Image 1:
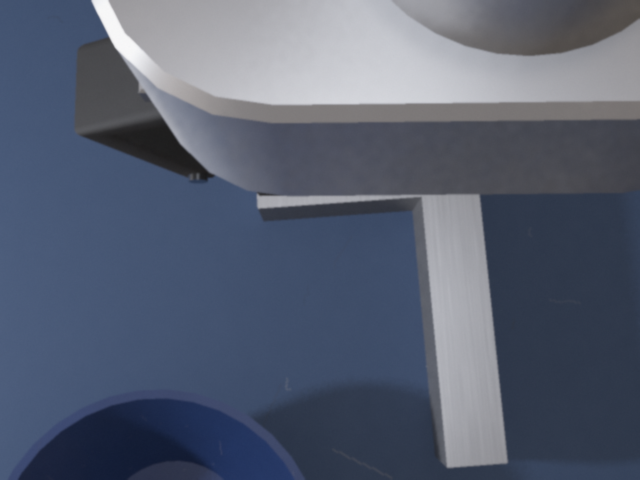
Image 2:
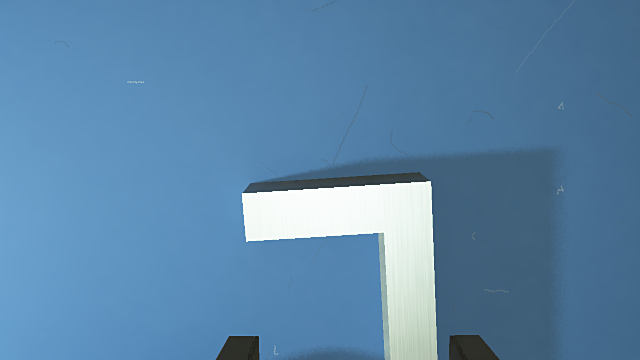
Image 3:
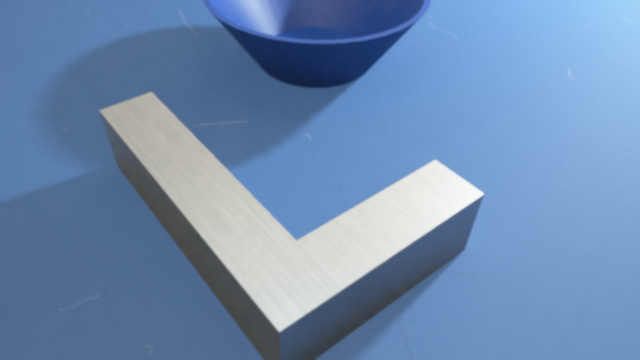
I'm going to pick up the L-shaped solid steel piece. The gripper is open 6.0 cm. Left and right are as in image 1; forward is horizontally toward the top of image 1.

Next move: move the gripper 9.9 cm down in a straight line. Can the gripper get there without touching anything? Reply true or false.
true
